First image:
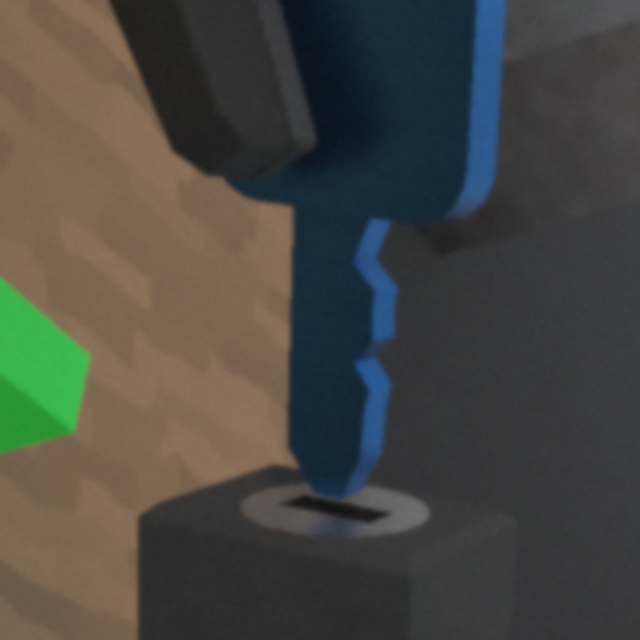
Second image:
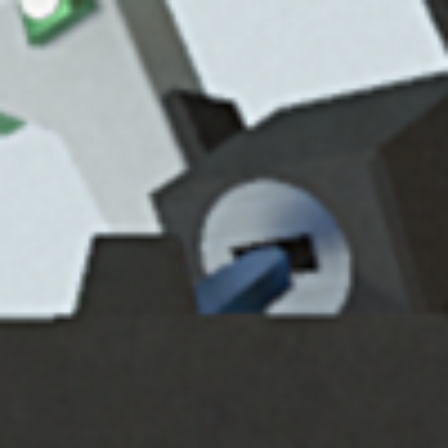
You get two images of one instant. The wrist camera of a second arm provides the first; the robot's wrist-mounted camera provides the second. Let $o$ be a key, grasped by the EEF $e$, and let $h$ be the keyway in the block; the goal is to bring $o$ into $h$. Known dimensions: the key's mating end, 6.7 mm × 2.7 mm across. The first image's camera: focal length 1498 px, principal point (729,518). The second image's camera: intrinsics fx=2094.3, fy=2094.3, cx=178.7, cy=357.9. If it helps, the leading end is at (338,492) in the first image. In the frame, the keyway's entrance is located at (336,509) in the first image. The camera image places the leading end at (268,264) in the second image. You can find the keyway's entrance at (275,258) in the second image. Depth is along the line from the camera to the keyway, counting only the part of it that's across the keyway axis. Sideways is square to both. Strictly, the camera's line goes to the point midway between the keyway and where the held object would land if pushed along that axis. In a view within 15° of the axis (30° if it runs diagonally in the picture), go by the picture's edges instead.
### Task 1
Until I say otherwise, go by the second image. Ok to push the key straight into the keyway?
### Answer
Yes. It's lined up and straight, so slide it straight in.

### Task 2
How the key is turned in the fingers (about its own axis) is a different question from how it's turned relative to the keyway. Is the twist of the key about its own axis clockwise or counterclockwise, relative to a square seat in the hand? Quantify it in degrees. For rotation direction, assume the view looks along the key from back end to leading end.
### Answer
20° counterclockwise

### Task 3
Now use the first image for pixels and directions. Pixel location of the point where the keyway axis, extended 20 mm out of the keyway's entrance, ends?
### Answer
(346,217)

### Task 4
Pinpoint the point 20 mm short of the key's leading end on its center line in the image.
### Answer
(348,199)

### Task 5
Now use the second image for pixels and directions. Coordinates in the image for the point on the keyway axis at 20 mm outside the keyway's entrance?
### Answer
(159,352)

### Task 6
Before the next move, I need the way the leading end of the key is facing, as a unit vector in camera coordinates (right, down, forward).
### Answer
[0.45, -0.37, 0.82]

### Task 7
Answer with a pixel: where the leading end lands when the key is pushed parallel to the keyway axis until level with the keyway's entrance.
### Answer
(274,259)

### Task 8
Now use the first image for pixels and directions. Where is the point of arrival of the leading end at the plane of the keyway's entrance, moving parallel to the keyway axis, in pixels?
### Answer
(337,509)
